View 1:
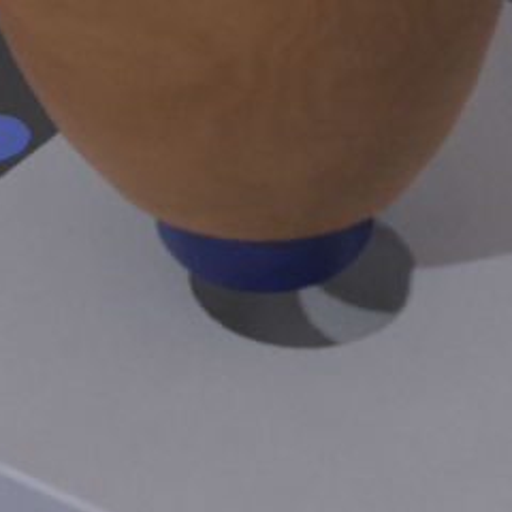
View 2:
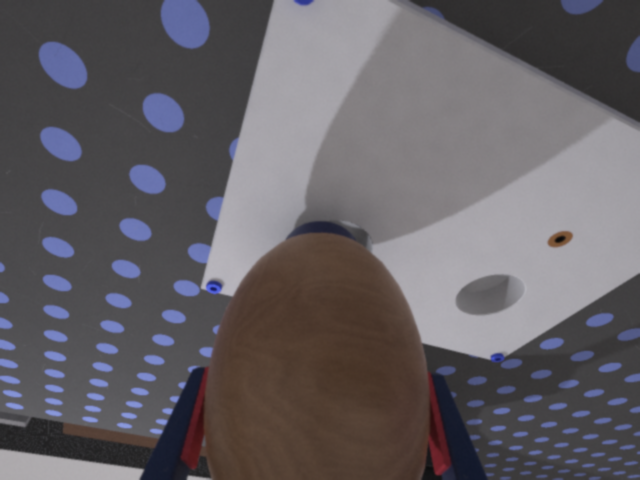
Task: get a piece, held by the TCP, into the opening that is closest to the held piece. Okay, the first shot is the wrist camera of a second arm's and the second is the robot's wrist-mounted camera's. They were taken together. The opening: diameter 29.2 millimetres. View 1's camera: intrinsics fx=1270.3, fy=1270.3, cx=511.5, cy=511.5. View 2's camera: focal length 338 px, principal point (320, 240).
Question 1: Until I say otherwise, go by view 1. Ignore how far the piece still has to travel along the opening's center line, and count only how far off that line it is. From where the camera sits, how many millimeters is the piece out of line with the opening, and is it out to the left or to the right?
4.7 mm, to the left
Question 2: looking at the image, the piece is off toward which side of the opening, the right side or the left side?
the left side
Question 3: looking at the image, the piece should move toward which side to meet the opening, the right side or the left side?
the right side
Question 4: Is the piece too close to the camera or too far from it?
Too far
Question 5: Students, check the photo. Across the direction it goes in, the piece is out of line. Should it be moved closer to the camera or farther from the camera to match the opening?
Closer
